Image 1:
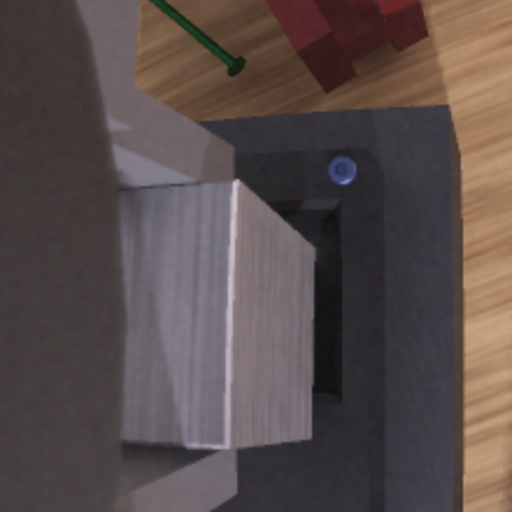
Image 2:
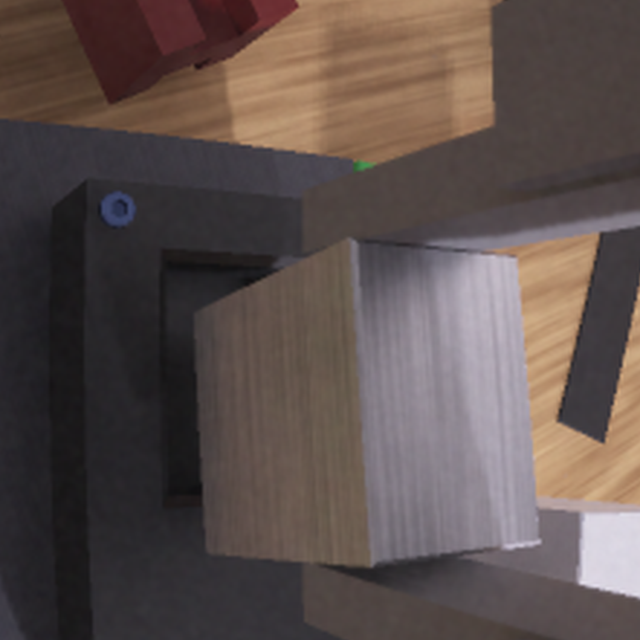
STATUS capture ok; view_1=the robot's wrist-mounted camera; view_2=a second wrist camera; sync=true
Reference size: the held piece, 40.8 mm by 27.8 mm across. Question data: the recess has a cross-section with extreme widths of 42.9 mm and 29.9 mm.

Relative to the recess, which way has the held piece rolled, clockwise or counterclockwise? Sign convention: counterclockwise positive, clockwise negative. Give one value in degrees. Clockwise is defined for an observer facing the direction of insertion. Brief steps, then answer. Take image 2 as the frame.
Across its leading end, its midline runs from [264, 319] to [277, 543]
Matched to the recess, that would run from [264, 319] to [277, 543]
So it's rolled about 0°
Answer: 0
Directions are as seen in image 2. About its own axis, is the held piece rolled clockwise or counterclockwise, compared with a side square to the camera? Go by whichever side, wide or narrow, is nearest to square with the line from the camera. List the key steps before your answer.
Across its leading end, its midline runs from [264, 319] to [277, 543]
Square to the camera, that would run from [251, 320] to [290, 541]
So it's rolled about 7° clockwise
Answer: Clockwise
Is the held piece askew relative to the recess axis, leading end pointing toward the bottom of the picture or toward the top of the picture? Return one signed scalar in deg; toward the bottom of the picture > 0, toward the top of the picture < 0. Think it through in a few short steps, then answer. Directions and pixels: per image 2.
Leading end at [270, 430]
50 mm back along its center line: [442, 400]
If it were straight, that would be at [442, 435]
The difference has a component of 35.2 px toward the top of the picture
At about 7.61 px/mm, that's 35.2 / 7.61 = 4.6 mm
Its tail end leans asin(4.6 / 50) = 5° that way, so its leading end points toward the bottom of the picture
Answer: 5
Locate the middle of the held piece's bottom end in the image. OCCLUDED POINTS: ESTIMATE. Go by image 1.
[251, 342]
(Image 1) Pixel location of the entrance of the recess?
[270, 301]
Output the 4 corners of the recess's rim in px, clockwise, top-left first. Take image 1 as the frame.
[211, 213], [332, 207], [333, 394], [210, 392]
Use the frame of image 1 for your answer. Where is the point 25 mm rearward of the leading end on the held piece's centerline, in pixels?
[210, 330]
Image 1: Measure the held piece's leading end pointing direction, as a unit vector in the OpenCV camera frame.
[0.19, 0.11, 0.98]
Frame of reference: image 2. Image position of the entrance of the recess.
[245, 378]
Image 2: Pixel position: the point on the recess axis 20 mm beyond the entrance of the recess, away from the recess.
[295, 374]
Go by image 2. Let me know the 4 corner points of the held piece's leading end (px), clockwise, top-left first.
[195, 317], [328, 321], [342, 536], [208, 549]
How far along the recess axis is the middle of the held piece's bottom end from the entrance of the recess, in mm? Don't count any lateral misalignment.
11.6 mm
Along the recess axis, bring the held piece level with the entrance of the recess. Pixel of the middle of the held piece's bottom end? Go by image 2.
[242, 429]
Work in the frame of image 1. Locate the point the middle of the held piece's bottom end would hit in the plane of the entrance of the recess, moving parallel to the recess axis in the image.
[267, 342]
